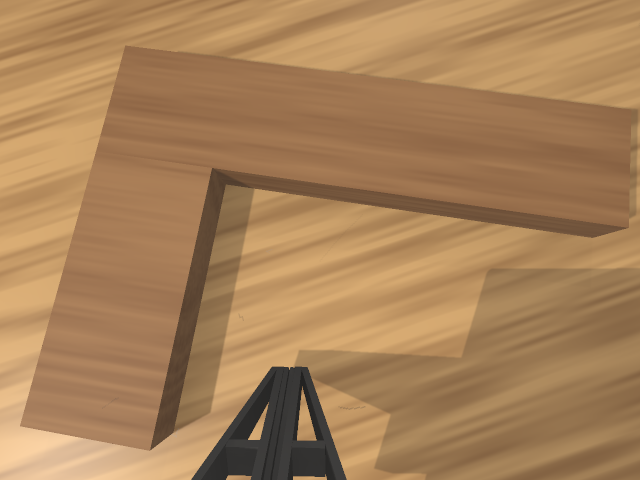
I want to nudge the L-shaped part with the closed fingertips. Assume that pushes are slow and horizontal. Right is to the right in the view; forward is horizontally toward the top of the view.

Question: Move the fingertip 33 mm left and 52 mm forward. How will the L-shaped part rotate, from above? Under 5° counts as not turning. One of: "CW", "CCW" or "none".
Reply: CW

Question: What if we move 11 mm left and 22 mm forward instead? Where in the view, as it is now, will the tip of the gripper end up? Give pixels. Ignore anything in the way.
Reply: [245, 281]

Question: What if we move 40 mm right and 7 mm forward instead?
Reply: [457, 342]
